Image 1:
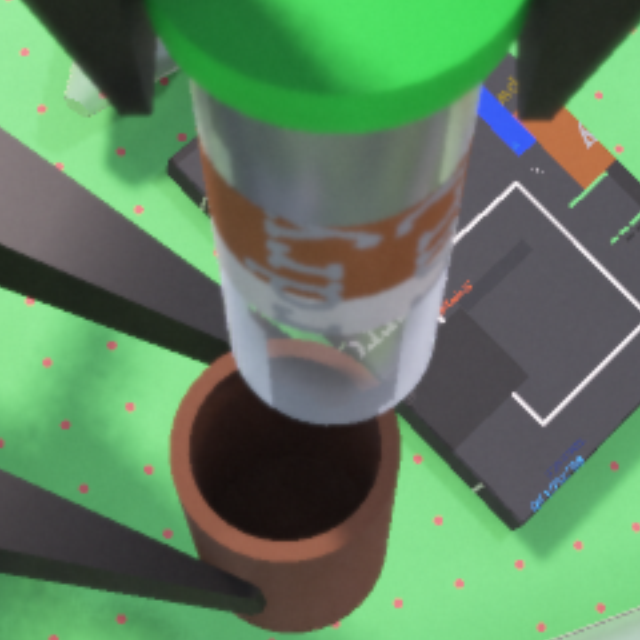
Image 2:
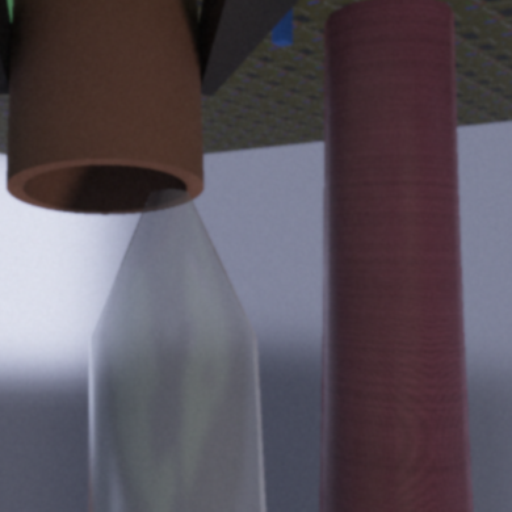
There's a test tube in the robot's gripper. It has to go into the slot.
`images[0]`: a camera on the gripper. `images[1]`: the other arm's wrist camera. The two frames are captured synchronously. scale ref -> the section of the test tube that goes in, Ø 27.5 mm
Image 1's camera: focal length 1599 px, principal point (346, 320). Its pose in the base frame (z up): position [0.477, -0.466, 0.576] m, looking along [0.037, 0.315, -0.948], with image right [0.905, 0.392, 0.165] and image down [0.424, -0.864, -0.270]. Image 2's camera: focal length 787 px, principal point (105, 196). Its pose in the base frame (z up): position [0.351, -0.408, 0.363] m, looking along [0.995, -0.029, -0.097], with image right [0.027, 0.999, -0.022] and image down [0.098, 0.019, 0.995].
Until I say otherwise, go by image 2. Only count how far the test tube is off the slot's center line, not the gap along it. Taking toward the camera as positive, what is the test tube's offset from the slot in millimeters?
-3 mm
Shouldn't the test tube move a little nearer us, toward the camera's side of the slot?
Yes
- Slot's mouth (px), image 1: (285, 446)
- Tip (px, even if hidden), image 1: (331, 386)
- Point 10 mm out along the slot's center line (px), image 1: (283, 426)
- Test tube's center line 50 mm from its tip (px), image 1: (333, 249)
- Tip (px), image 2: (169, 194)
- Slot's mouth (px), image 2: (105, 190)
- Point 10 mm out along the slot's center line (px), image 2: (105, 247)
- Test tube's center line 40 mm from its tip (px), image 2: (174, 434)
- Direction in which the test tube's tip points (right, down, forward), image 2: [0.00, -0.96, 0.27]
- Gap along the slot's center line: 0 mm
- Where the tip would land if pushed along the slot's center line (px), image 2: (169, 193)
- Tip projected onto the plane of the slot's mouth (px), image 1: (331, 386)
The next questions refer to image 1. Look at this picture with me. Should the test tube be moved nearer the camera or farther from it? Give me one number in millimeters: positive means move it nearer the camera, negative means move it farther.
+9 mm
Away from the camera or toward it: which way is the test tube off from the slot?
away
